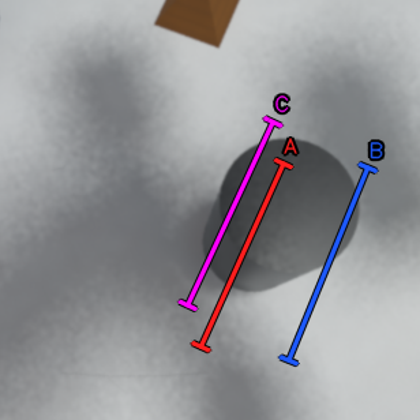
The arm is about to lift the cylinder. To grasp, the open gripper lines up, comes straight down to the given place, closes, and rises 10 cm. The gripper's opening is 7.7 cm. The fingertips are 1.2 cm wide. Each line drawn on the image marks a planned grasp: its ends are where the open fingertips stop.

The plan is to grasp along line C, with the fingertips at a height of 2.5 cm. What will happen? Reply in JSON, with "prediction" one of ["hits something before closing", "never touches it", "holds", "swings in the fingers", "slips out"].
{"prediction": "holds"}
